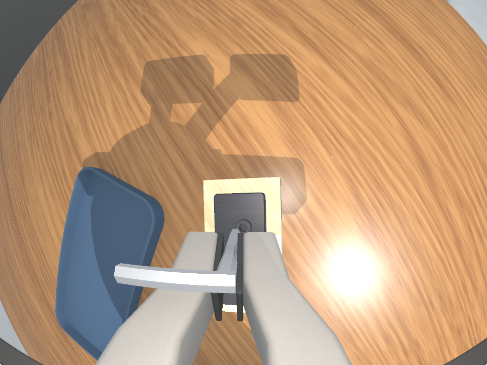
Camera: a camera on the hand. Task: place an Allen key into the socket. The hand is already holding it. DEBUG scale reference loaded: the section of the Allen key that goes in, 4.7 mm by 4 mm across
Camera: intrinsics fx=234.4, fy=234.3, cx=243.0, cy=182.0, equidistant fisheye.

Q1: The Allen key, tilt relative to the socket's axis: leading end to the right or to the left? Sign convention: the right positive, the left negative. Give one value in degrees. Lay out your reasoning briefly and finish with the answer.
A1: Leading end at (235, 232)
50 mm back along its center line: (229, 259)
If it were straight, that would be at (198, 257)
The difference has a component of 30.2 px to the right
At about 3.43 px/mm, that's 30.2 / 3.43 = 8.8 mm
Its tail end leans asin(8.8 / 50) = 10° that way, so its leading end points to the left
Final answer: -10
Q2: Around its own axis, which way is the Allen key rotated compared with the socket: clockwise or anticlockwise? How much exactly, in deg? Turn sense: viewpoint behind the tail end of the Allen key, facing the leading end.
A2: Can't tell exactly from this view: probably between 11 deg clockwise and 19 deg anticlockwise. I'd look again from closer, or from another side.
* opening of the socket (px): (243, 227)
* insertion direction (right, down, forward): [0.18, 0.06, 0.98]
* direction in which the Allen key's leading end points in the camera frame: [0.00, 0.06, 1.00]
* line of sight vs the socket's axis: 13 deg
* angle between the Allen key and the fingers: 32 deg
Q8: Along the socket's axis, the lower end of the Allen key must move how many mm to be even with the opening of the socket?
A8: Hard to tell when looking along the axis: roughly 15 to 29 mm. A look from the side would settle it.
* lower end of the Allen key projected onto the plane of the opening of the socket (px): (243, 227)
